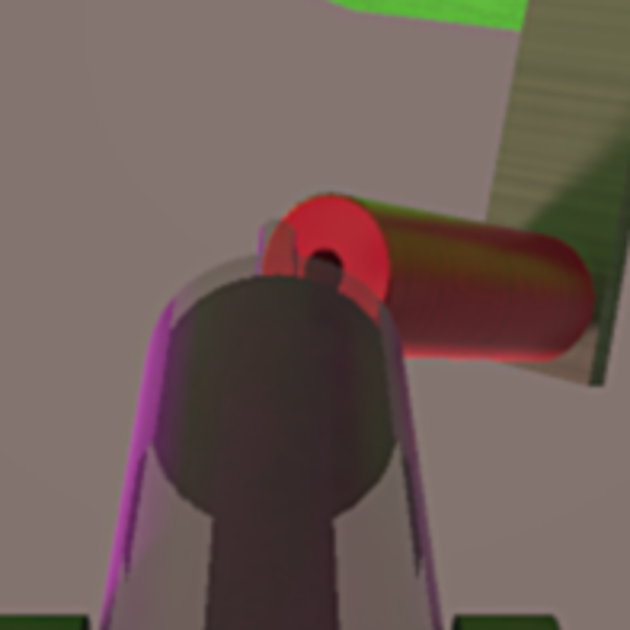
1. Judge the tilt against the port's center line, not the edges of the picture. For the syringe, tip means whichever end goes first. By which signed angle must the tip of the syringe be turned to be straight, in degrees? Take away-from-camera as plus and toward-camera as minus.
-39°
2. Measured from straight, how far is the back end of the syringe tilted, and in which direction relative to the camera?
39°, toward the camera
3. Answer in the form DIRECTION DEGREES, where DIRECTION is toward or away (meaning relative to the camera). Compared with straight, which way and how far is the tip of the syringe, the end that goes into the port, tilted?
away 39
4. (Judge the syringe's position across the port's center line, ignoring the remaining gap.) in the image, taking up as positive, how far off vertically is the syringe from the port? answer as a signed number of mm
+3 mm
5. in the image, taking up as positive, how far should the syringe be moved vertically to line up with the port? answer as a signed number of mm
-3 mm
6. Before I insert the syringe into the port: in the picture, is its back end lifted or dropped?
Dropped
